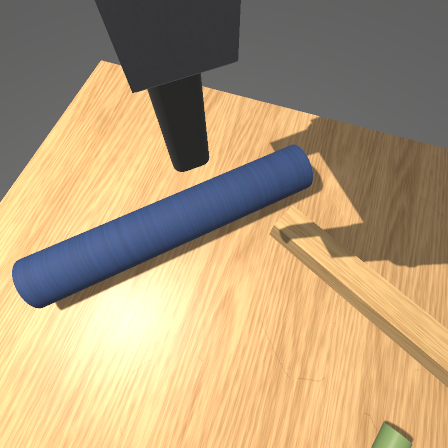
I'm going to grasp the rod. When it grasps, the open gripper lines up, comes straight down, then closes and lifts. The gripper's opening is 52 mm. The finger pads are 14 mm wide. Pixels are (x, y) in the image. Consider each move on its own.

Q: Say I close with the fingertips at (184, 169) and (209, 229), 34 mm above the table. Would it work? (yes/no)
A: no

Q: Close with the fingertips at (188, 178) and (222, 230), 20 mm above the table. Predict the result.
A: It's held firmly, and lifts cleanly.

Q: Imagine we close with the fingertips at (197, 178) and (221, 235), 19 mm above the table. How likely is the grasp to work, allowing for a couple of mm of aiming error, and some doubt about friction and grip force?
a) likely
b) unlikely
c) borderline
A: a

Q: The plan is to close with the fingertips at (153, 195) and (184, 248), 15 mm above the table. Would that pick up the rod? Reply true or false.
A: true

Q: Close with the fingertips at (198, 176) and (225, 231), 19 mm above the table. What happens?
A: It's held firmly, and lifts cleanly.

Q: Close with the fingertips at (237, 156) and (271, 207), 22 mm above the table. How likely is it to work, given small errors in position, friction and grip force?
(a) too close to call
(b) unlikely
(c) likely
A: a

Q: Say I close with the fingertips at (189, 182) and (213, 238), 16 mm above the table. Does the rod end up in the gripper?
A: Yes
